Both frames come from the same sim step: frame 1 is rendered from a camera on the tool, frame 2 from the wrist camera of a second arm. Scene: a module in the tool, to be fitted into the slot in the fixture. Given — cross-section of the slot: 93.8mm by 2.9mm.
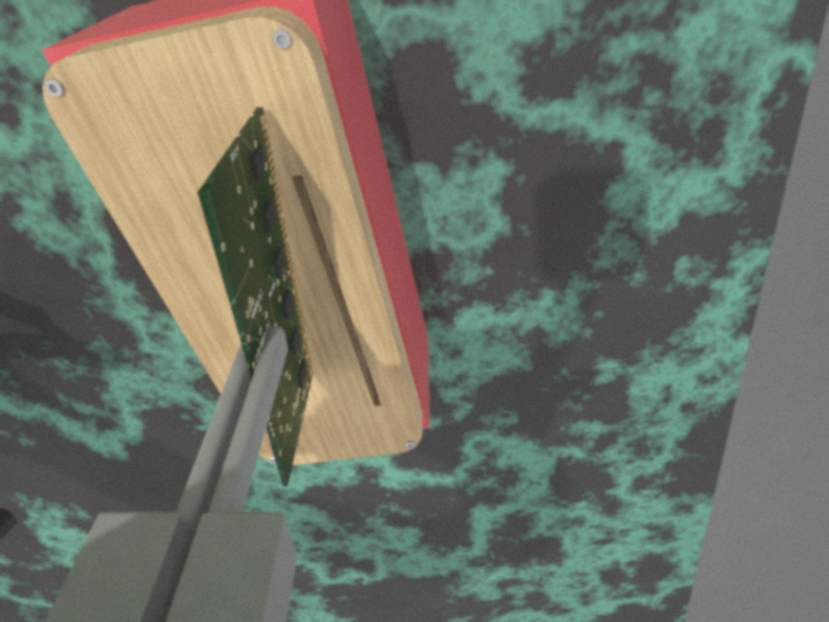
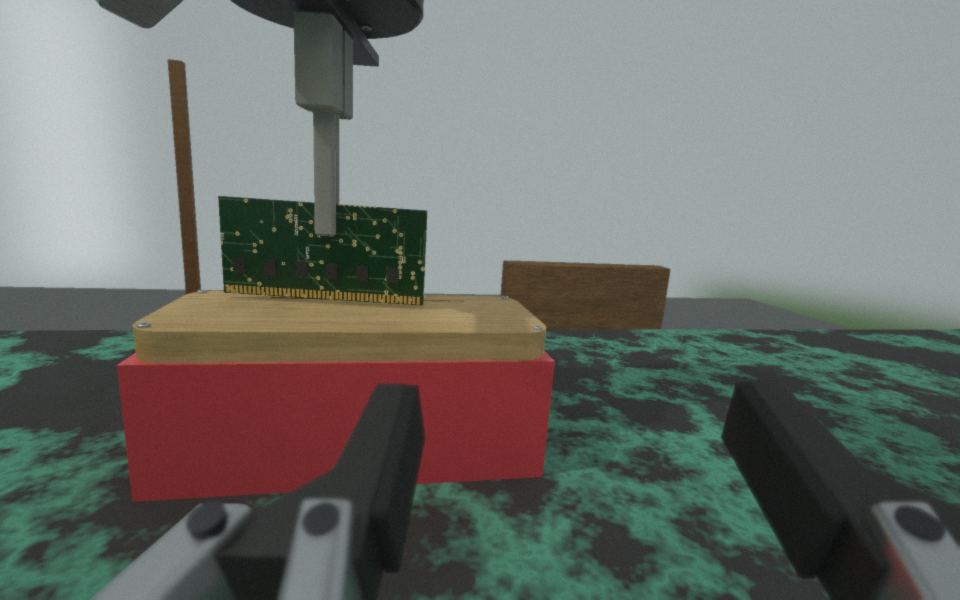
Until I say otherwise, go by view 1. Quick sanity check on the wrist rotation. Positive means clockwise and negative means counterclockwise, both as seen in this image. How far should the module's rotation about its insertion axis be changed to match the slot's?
-10.3°
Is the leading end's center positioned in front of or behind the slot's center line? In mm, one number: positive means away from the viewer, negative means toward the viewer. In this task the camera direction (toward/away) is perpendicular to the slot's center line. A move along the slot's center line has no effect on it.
-13.7
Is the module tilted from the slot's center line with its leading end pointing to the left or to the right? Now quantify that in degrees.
right, 0.5°
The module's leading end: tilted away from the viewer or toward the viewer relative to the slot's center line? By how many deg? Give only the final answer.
toward, 0.5°
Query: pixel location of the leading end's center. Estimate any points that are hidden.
(290,265)
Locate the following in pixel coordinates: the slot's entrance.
(344,309)
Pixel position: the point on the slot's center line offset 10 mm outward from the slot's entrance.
(340,330)
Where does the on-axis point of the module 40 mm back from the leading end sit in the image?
(257,361)
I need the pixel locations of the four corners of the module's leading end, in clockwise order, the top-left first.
(258,116), (265,116), (312,370), (307,370)
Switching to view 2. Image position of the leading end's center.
(324,298)
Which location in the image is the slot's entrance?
(371,299)
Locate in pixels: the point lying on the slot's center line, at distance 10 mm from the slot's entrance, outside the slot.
(371,279)
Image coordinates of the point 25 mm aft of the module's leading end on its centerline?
(324,245)
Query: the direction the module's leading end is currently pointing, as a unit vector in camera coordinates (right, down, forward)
[-0.07, 0.97, 0.23]
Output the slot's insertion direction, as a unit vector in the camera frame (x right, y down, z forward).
[-0.06, 0.97, 0.22]
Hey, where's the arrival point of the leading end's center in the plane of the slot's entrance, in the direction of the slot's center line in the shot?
(324,303)
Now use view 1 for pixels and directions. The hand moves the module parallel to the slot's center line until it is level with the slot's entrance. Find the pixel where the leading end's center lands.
(291,260)
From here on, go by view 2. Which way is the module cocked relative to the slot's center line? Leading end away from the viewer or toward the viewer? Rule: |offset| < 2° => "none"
none
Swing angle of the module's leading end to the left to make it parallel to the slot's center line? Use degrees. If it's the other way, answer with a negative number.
-0.2
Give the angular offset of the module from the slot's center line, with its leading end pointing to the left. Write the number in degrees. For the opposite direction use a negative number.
+0.2
